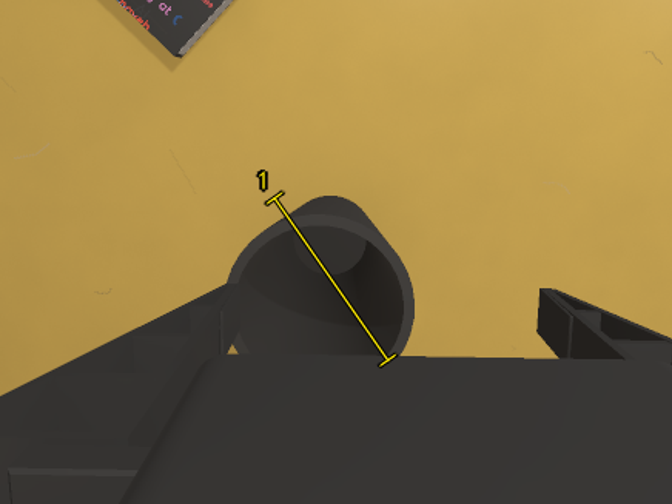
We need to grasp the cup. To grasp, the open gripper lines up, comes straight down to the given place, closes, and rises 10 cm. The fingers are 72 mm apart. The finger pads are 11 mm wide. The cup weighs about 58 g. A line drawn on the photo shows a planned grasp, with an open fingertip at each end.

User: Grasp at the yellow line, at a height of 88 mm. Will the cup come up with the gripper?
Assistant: Yes.
